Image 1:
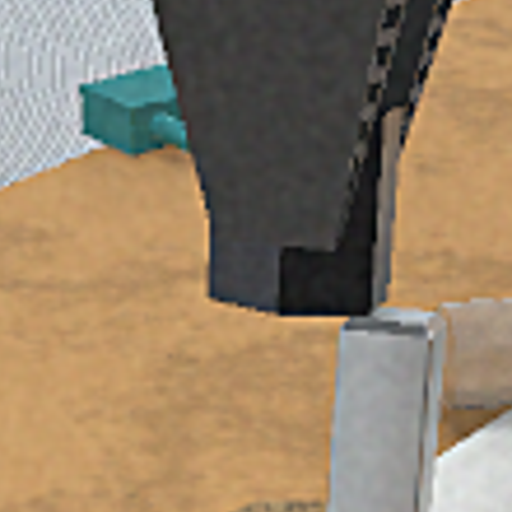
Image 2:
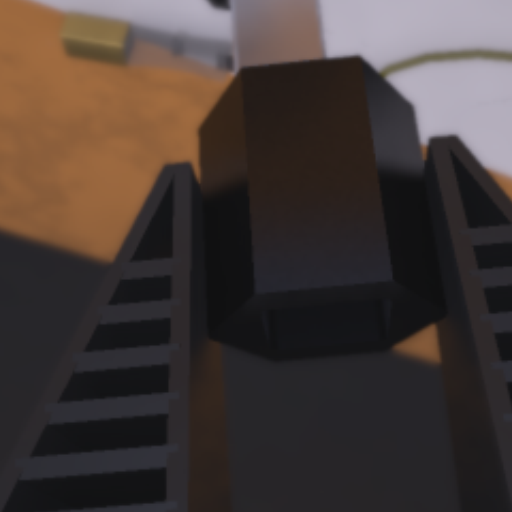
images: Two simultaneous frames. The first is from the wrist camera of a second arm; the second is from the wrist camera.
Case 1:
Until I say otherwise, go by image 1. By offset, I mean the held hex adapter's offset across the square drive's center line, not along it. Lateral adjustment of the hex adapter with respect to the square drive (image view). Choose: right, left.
Right

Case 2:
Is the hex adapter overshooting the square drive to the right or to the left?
left

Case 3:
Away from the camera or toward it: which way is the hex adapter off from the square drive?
away

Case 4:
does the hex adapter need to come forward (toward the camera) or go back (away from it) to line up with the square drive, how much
forward, 5.1 mm
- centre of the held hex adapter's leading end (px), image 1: [298, 300]
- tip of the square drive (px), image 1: [394, 314]
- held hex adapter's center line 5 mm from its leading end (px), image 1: [300, 263]
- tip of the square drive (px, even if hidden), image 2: [291, 171]
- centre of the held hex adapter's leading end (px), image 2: [305, 115]
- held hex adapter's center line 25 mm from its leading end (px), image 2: [326, 313]
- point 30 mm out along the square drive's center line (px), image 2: [311, 394]
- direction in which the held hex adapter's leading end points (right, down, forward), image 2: [-0.07, -0.88, 0.47]
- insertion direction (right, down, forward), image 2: [-0.07, -0.88, 0.47]
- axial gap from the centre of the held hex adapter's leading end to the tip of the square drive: 0.2 mm
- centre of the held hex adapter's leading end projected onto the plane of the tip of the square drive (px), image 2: [305, 114]
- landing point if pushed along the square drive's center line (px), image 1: [298, 301]
